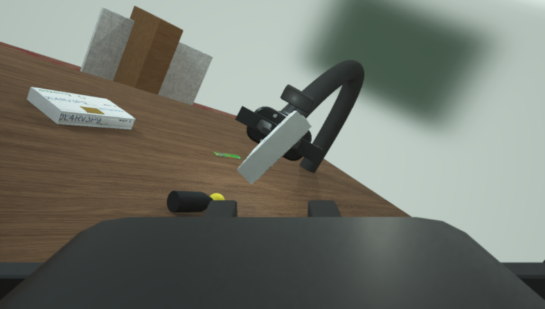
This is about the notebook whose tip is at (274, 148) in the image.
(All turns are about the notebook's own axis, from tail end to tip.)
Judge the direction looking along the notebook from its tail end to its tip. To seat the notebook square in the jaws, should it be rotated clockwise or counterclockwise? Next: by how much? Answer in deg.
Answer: Clockwise, 17 degrees
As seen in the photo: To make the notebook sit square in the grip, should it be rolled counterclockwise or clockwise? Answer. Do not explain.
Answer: Counterclockwise
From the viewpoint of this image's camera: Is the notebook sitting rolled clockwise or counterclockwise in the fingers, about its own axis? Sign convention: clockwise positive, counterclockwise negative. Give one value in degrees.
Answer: 17
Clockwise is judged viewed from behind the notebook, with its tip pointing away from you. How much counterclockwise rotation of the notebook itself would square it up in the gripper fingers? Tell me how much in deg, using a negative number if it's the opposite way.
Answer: -17
